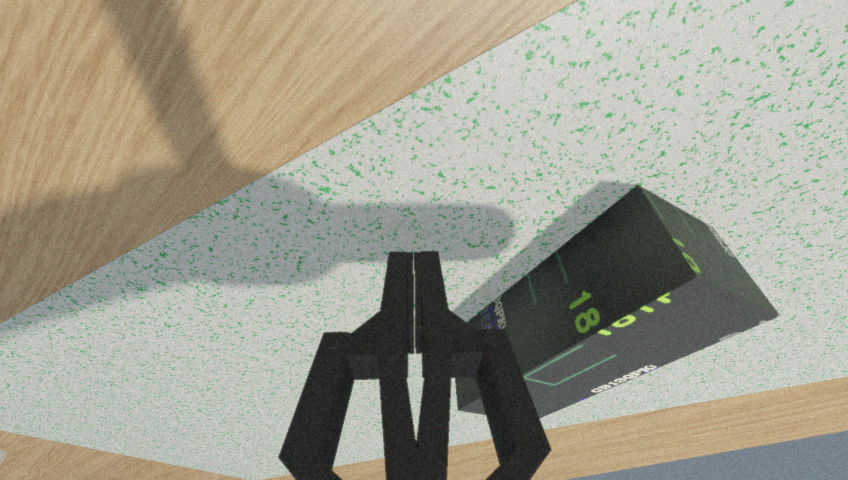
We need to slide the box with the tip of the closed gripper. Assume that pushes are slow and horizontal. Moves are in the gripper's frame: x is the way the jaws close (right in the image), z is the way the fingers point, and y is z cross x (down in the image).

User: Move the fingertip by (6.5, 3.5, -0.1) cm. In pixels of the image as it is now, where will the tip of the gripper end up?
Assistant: (565, 315)

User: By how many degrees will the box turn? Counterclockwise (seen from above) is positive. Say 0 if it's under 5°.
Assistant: 0

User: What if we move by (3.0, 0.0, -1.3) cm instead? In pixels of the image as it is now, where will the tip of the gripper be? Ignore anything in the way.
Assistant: (502, 296)

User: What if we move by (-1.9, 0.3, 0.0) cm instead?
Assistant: (362, 272)
